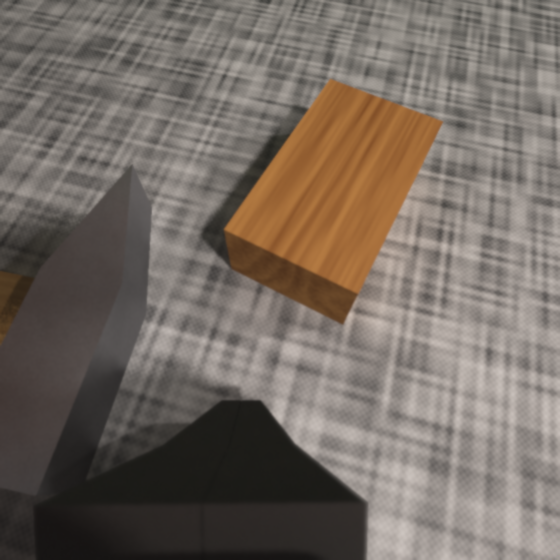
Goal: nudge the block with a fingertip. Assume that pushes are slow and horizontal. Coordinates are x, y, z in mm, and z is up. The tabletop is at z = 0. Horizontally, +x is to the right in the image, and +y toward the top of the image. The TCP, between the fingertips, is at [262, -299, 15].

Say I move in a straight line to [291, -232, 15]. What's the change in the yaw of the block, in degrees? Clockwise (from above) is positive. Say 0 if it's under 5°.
0
